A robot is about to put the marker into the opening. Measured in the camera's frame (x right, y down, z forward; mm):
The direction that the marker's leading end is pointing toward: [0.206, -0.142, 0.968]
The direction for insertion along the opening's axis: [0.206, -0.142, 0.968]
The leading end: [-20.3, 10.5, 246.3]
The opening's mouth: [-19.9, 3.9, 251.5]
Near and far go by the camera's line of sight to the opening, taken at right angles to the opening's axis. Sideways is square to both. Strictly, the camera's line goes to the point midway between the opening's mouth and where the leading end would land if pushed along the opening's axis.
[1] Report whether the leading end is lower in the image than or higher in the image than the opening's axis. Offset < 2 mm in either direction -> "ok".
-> Lower
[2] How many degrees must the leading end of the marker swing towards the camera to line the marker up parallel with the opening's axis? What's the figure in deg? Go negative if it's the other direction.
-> 0
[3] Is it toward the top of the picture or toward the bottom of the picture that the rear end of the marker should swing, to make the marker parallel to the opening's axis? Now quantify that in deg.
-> 0°
